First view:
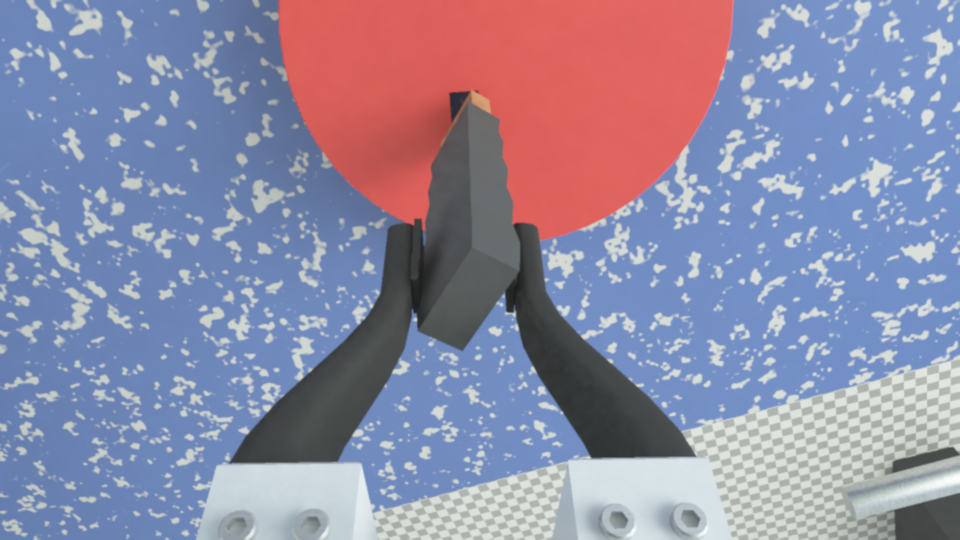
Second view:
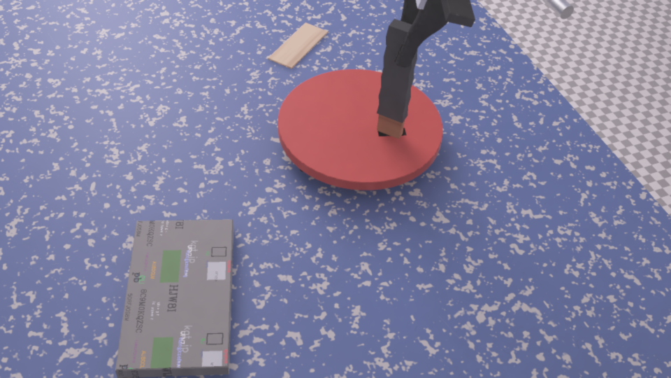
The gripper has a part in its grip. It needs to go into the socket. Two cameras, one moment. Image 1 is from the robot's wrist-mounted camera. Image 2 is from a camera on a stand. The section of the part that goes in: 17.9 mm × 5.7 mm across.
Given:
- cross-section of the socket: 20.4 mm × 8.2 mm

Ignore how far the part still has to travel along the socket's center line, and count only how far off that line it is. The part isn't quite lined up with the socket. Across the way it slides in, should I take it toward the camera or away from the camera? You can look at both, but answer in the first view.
away
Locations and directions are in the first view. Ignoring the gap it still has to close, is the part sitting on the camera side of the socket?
Yes
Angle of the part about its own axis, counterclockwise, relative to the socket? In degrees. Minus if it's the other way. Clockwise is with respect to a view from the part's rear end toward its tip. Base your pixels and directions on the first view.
-34
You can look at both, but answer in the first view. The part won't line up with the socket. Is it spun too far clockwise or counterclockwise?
It's spun 34° too far clockwise.
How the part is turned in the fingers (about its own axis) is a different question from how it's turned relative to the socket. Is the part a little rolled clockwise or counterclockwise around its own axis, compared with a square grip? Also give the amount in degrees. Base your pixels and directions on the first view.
30° clockwise
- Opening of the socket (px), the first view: (466,127)
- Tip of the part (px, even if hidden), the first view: (464,121)
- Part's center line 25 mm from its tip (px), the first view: (464,153)
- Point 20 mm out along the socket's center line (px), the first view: (467,152)
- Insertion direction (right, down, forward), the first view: [-0.03, -0.51, 0.86]
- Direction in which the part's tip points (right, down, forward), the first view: [-0.03, -0.51, 0.86]
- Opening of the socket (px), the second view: (391,132)
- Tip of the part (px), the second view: (389,132)
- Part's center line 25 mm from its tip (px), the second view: (393,106)
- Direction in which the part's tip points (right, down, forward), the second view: [-0.05, 0.67, 0.74]
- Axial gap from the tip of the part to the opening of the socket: 0 mm
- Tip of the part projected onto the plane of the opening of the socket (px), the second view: (389,132)
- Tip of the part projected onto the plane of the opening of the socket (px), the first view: (464,121)
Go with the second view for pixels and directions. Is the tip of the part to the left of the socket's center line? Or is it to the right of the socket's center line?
Left
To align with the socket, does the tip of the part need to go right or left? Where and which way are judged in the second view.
Right
